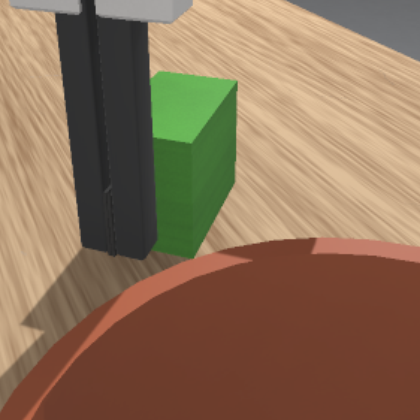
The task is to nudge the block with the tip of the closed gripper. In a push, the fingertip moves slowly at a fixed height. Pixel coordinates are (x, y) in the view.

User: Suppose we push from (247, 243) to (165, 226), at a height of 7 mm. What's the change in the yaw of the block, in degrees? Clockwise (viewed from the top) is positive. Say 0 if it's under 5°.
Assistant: 32

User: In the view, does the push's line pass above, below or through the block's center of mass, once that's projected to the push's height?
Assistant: Below it

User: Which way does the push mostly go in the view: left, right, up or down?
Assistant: left
